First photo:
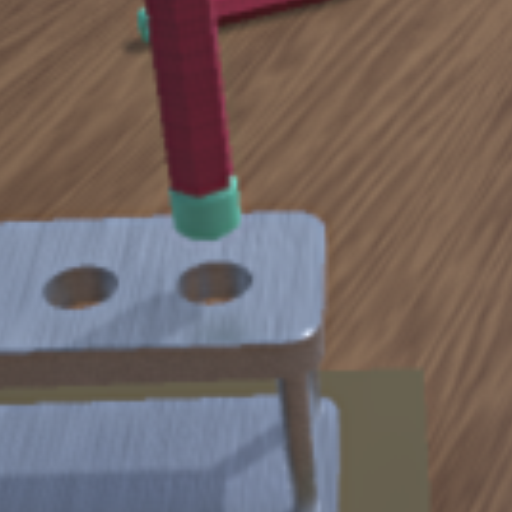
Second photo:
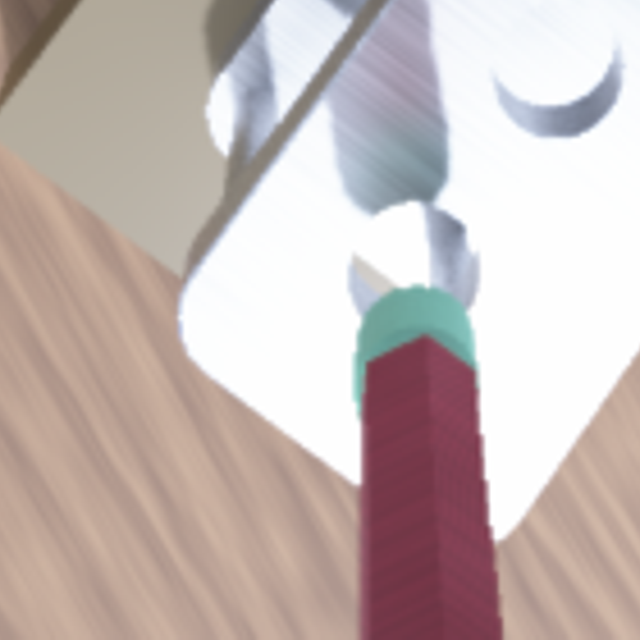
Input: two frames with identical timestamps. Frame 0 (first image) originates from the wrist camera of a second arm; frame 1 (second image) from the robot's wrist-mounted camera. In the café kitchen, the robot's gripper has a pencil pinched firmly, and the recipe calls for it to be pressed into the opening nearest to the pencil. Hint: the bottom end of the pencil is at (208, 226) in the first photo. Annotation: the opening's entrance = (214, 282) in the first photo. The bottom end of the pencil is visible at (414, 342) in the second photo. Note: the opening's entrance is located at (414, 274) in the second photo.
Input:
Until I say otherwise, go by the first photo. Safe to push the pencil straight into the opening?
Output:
Yes. It's lined up and straight, so slide it straight in.
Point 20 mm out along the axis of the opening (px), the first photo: (200, 177)
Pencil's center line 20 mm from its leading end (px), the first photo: (193, 115)
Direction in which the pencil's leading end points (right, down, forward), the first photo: [0.05, 0.81, 0.58]
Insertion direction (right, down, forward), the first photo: [0.05, 0.81, 0.58]
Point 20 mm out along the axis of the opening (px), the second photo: (421, 403)
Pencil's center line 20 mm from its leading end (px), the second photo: (422, 487)
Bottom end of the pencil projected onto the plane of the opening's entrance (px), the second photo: (411, 274)
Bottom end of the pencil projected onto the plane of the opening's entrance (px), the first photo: (215, 283)
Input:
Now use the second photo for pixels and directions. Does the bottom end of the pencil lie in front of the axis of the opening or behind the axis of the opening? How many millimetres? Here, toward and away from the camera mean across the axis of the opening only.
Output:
0.0 mm
